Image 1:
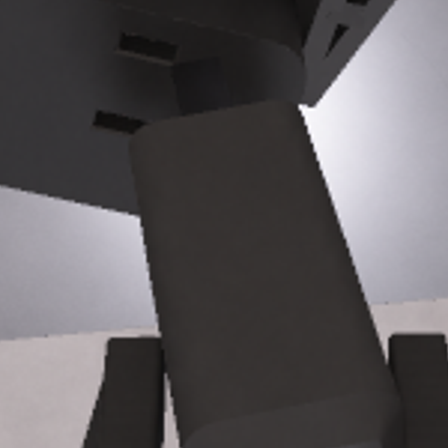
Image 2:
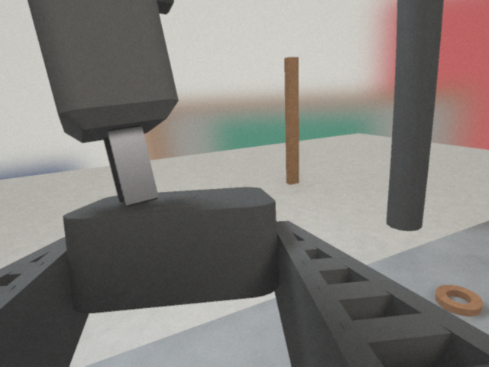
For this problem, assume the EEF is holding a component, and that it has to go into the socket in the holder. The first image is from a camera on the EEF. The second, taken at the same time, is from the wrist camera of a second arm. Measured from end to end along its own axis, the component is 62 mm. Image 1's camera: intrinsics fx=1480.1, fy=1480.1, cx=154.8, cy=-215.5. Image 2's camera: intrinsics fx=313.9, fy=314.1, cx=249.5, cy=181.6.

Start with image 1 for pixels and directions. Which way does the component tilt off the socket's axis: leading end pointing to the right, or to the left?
left
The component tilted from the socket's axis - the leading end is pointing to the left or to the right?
left
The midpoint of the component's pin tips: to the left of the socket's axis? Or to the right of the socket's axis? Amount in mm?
8 mm right
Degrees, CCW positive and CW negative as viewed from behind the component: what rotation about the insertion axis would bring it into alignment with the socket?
-23°
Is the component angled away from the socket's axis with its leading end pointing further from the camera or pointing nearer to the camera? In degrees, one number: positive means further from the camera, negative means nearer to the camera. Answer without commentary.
-3
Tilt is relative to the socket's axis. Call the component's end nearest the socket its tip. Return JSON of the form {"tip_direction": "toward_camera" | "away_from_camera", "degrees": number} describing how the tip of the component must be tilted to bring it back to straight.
{"tip_direction": "away_from_camera", "degrees": 3}
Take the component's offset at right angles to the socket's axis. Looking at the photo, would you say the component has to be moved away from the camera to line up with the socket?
No
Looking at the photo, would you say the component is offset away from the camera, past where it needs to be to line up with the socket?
Yes
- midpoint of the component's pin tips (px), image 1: (199, 101)
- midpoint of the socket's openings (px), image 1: (134, 88)
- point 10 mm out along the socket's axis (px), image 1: (133, 137)
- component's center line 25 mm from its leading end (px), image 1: (235, 243)
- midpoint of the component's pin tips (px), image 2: (137, 200)
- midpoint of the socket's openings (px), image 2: (178, 201)
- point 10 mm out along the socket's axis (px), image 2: (175, 157)
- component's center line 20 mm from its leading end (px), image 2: (115, 108)
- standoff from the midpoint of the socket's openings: 1 mm
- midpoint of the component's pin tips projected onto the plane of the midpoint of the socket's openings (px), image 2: (138, 205)
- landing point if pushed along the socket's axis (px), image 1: (199, 96)
